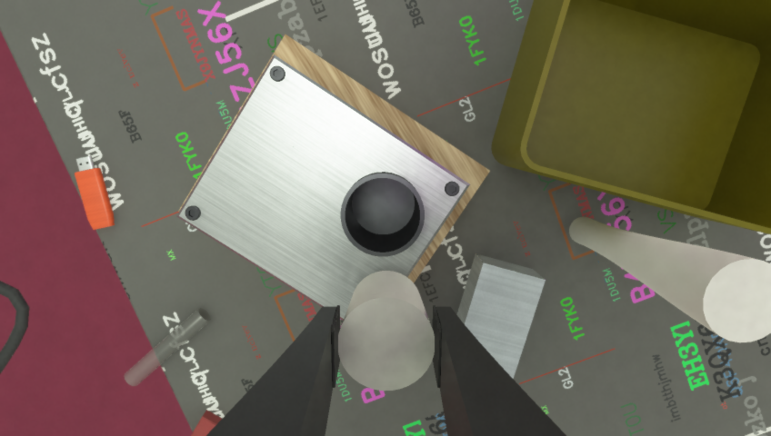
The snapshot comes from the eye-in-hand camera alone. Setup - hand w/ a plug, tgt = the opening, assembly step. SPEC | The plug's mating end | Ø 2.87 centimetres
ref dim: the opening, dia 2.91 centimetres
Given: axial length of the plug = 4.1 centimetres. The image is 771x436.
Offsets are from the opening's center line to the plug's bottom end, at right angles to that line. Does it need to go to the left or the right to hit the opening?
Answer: left
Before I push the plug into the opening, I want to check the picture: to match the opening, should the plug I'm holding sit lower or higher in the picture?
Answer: higher
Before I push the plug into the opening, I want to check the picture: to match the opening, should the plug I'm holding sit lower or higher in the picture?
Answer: higher
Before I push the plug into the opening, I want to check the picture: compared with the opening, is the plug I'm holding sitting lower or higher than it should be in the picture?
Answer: lower
